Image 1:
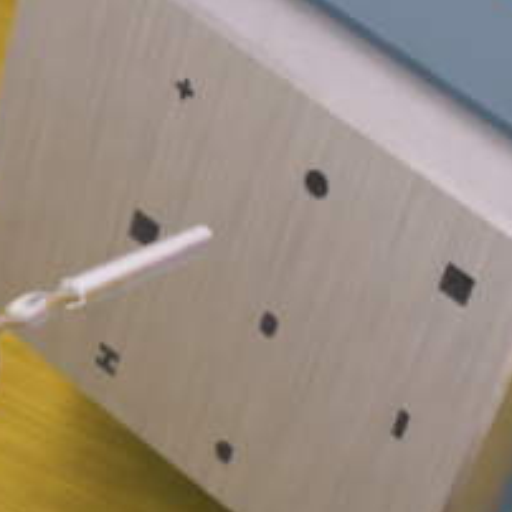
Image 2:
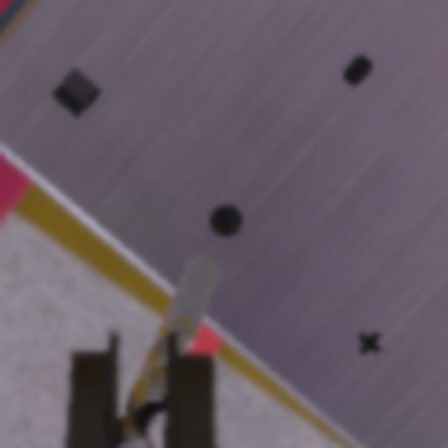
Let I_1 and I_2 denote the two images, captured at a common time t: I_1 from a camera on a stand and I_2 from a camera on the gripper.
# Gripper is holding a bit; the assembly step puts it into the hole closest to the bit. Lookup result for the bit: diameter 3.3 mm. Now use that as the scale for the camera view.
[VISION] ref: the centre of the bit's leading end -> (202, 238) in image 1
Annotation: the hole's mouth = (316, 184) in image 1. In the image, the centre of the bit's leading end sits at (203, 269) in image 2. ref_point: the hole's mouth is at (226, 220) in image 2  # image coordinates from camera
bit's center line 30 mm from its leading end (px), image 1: (10, 320)
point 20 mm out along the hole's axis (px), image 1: (201, 232)
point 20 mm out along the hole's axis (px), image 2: (235, 262)
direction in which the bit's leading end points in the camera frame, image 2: [0.15, -0.27, 0.95]
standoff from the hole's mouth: 23 mm
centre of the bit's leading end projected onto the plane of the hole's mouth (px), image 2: (197, 219)
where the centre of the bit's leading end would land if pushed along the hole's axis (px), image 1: (337, 181)
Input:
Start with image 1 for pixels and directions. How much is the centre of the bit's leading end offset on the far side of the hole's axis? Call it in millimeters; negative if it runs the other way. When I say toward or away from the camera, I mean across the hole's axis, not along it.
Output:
-3
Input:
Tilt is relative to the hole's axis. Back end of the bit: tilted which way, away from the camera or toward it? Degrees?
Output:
Toward the camera, 8°
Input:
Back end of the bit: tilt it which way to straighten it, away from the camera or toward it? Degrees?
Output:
Away from the camera, 8°
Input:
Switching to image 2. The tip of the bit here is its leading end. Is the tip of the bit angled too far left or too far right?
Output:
Too far right
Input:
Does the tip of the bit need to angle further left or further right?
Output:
Further left
